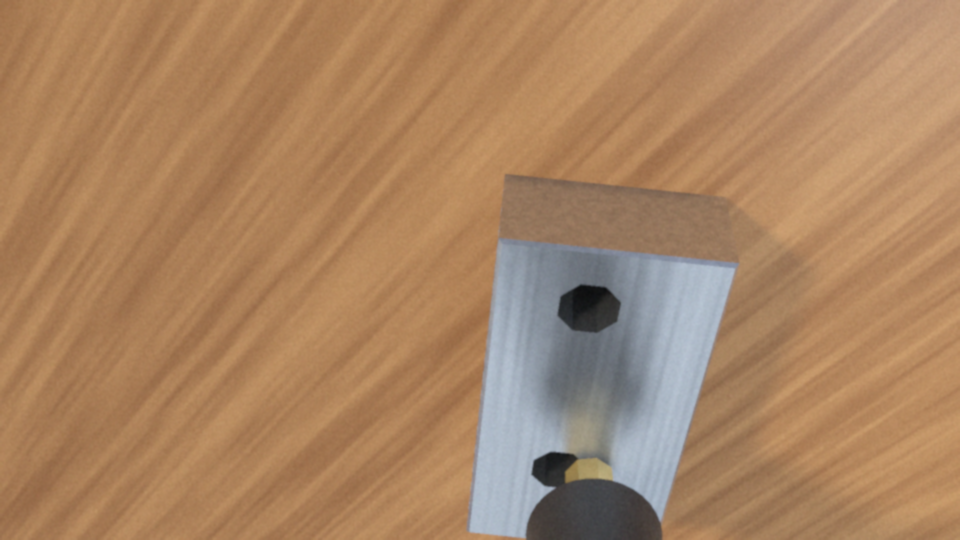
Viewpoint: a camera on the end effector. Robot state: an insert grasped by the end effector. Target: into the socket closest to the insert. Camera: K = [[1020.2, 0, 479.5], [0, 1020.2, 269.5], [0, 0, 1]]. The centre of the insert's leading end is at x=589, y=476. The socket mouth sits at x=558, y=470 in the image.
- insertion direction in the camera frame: [0.07, -0.61, 0.79]
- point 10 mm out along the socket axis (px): x=557, y=528
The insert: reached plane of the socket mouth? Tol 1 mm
yes
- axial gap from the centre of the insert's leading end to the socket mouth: 0.9 mm
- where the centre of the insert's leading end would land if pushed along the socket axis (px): x=589, y=470
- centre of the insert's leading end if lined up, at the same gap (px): x=558, y=475
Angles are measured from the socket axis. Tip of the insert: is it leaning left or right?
Left.
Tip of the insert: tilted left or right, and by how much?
Left by 2.0°
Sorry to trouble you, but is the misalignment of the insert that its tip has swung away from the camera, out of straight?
Yes
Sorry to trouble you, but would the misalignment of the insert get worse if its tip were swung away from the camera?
Yes
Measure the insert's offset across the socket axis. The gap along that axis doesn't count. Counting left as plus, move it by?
4.3 mm
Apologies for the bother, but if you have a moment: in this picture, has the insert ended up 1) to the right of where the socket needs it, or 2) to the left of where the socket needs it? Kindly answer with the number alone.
1
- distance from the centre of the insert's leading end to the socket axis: 4.3 mm
